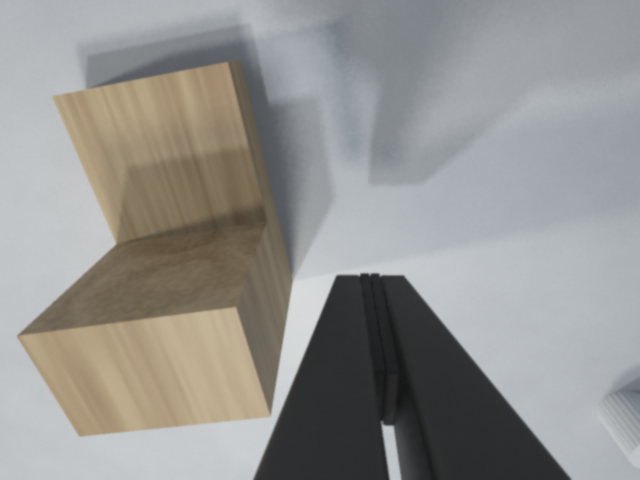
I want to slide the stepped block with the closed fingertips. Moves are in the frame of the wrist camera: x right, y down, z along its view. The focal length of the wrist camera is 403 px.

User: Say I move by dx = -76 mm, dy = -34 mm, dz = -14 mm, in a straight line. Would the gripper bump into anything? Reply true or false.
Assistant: true

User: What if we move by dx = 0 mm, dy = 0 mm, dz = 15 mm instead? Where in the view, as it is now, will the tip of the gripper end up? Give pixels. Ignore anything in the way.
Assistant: (361, 288)

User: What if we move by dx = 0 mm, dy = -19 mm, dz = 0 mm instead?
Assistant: (368, 224)

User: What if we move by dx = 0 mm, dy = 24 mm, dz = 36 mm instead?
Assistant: (356, 347)

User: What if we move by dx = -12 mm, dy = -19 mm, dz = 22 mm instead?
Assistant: (323, 226)

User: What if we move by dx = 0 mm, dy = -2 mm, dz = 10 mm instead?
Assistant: (364, 285)

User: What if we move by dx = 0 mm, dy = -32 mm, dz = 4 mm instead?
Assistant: (366, 178)
